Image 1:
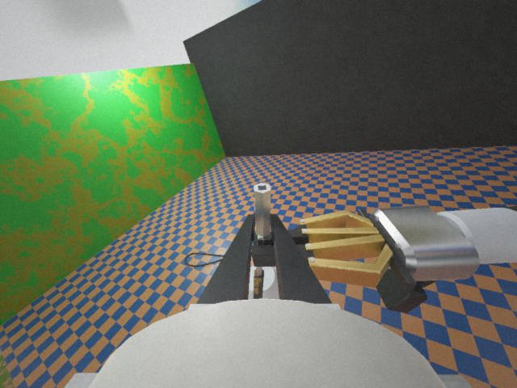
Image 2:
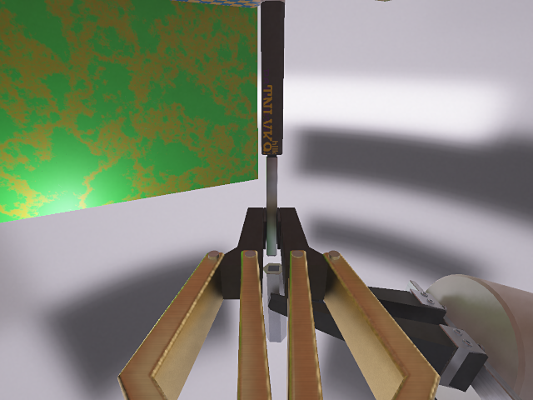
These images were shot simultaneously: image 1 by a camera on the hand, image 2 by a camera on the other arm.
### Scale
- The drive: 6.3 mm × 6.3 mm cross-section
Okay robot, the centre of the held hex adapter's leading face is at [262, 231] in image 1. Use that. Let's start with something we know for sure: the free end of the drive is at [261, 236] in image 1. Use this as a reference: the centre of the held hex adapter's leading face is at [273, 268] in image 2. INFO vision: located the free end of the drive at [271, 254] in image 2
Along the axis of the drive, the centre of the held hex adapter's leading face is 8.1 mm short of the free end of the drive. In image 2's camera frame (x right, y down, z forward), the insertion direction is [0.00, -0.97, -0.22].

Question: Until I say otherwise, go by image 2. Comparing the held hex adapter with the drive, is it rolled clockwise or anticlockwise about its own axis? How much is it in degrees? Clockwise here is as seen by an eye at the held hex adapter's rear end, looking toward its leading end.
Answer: anticlockwise, 6°
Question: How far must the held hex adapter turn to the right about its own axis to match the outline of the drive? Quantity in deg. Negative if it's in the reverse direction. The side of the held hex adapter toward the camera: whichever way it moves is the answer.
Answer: 6
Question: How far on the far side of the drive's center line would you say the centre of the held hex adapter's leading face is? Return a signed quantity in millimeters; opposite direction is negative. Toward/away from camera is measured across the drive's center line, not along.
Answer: -1.4
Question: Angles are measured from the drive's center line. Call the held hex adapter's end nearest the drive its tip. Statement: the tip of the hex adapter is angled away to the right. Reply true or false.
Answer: false
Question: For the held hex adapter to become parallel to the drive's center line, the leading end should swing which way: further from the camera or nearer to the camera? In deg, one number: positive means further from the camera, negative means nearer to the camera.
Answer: 3
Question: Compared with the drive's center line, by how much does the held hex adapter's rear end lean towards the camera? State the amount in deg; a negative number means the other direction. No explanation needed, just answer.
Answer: -3
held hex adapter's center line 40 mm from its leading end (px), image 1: [262, 197]
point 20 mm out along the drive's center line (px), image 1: [261, 220]
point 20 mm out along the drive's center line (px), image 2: [271, 284]
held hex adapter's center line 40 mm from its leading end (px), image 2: [275, 322]
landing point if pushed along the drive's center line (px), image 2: [273, 255]
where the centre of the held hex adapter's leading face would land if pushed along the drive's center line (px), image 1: [262, 237]
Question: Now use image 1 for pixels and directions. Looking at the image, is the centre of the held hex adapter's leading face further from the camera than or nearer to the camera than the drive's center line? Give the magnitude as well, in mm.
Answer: nearer, 1.3 mm
